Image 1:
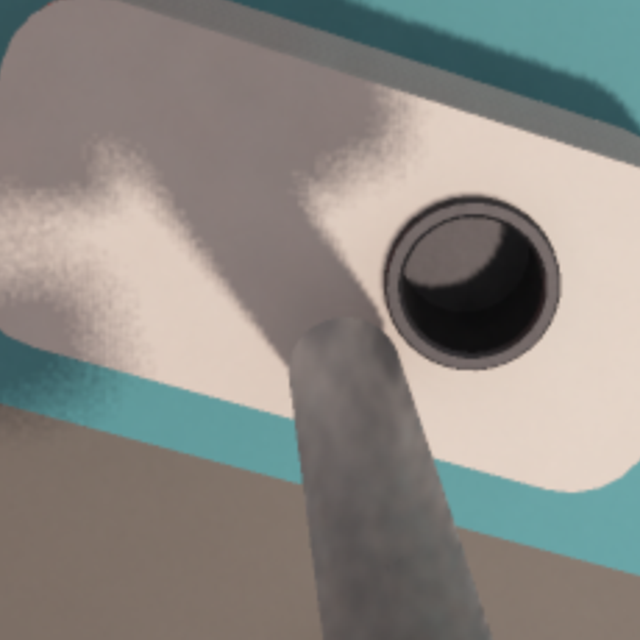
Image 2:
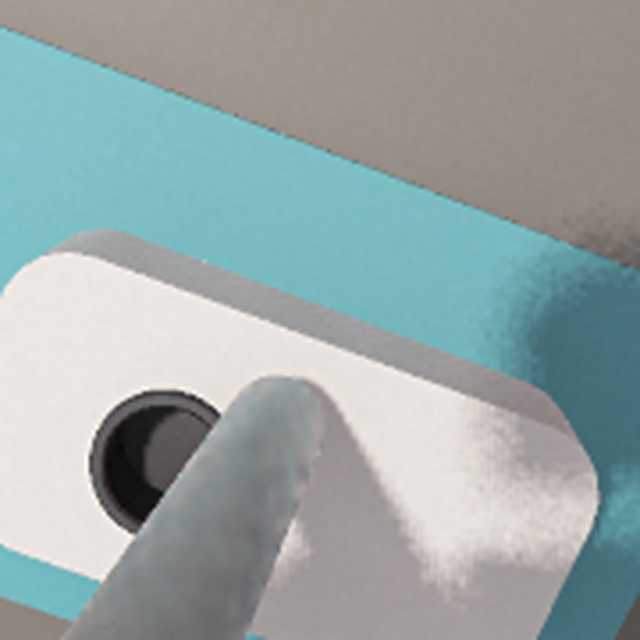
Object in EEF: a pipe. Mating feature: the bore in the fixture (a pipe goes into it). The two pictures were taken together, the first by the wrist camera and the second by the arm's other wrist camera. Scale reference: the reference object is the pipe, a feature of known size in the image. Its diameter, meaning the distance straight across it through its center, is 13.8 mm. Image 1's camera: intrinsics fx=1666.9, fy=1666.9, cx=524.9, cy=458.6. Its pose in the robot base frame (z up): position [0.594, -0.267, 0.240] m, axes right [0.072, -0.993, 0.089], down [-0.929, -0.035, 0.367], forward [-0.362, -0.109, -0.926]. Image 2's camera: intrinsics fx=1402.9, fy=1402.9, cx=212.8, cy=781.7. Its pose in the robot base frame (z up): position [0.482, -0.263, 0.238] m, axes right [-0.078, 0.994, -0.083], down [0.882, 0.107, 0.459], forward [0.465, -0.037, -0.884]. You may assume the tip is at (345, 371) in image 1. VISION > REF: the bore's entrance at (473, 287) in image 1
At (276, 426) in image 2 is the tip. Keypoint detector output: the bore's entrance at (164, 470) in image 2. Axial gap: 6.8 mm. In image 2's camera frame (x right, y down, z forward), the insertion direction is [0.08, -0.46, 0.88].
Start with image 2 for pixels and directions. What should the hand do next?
Swing the pipe's back end 4.8° right, pivoting on its tip. Move the pipe 16 mm left and 8 mm down in the image. Then push it straight in.
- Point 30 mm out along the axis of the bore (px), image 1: (489, 362)
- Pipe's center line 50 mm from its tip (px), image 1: (382, 536)
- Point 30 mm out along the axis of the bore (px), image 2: (137, 532)
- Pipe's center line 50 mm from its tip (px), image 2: (216, 535)
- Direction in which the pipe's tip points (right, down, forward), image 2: [0.17, -0.45, 0.88]
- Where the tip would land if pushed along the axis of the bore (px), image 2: (278, 415)
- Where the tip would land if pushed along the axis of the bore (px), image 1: (345, 354)
